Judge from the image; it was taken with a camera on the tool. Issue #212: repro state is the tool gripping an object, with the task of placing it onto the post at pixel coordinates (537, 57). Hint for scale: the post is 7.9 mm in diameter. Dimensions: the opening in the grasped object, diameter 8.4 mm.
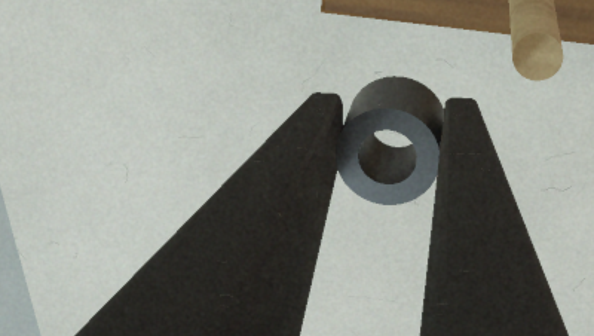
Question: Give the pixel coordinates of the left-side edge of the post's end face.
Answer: (512, 56)
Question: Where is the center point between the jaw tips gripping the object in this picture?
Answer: (393, 122)
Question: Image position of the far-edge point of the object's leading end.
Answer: (396, 166)
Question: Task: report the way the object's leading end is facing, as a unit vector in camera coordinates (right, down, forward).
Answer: [0.06, -0.37, 0.93]
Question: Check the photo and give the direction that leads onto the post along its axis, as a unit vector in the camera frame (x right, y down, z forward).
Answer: [0.02, -0.38, 0.92]
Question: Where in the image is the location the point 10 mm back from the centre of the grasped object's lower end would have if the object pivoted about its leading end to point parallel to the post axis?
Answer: (392, 148)
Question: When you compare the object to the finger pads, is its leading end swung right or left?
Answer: Right
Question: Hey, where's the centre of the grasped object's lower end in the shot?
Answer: (397, 121)
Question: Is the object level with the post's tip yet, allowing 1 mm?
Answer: No
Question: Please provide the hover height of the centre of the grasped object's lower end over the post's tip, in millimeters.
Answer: 6.7
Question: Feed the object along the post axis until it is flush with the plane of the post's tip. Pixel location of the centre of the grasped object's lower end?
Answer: (400, 105)
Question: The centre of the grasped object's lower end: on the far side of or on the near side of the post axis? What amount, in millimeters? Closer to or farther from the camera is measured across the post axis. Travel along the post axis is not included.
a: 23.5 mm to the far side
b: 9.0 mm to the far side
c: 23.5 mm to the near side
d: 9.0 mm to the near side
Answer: b
